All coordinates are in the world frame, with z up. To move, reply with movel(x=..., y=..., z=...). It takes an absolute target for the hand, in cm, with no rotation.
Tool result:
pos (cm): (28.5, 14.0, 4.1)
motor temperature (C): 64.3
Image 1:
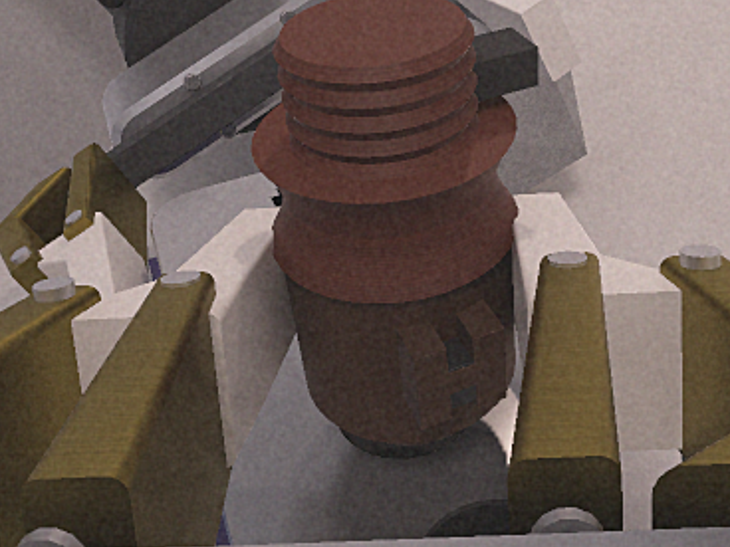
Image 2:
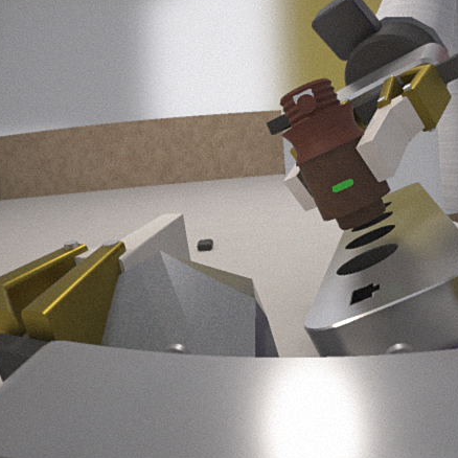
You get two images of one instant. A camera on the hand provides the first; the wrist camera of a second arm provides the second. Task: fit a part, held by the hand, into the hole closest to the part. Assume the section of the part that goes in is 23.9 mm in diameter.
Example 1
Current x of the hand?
28.5 cm
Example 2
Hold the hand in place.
movel(x=28.5, y=14.0, z=4.1)
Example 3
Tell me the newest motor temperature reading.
64.3 C
